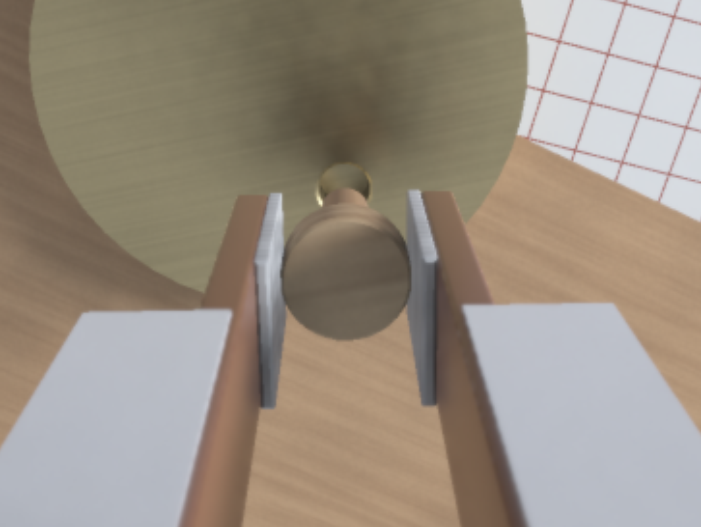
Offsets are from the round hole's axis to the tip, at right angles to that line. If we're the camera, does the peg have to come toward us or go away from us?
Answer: away from us
